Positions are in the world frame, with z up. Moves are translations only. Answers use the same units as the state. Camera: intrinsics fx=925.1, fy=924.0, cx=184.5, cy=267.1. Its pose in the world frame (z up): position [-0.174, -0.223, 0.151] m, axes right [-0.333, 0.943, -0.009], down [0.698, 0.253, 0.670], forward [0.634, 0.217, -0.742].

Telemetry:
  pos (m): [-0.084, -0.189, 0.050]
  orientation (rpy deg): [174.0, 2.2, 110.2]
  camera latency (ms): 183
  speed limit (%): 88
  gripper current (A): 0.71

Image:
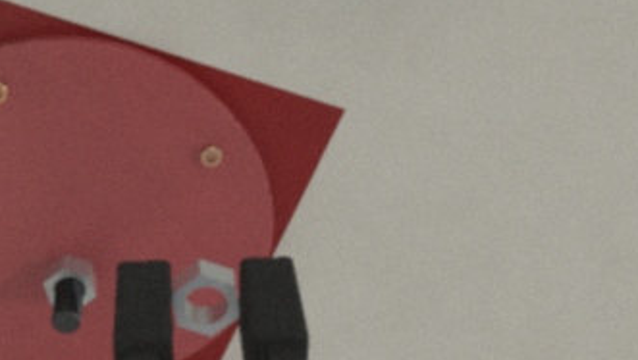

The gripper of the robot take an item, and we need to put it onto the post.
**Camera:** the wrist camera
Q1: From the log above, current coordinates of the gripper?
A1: [-0.084, -0.189, 0.050]
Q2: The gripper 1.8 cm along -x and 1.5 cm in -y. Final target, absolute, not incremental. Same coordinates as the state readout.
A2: [-0.102, -0.204, 0.050]
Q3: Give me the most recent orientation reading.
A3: [174.0, 2.2, 110.2]
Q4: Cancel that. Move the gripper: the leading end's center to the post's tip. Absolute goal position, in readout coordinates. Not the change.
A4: [-0.046, -0.204, 0.027]
